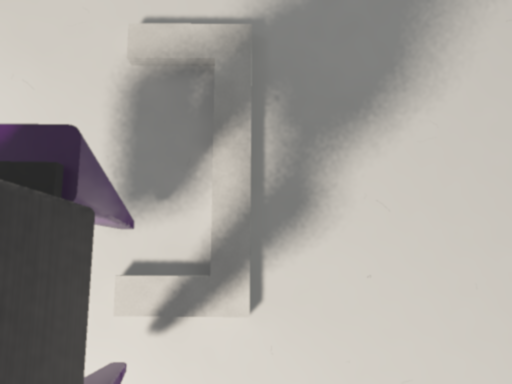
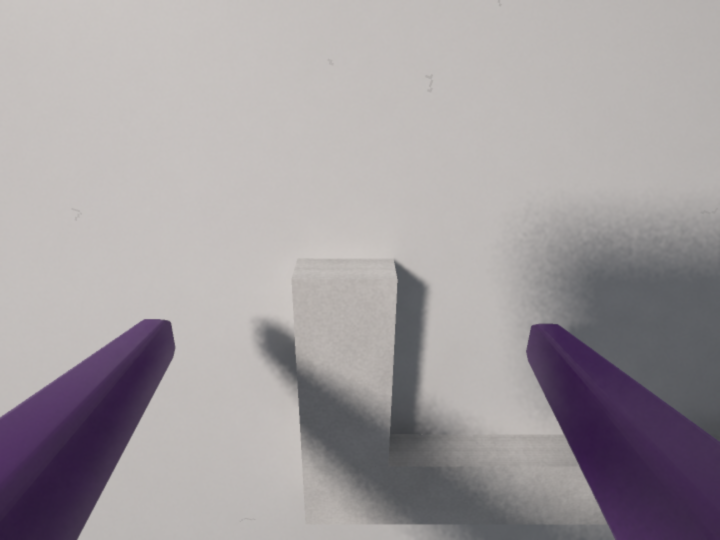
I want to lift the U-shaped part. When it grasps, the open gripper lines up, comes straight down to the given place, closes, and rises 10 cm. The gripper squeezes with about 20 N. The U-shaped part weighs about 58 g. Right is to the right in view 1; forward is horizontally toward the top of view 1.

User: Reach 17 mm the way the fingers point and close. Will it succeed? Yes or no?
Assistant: Yes
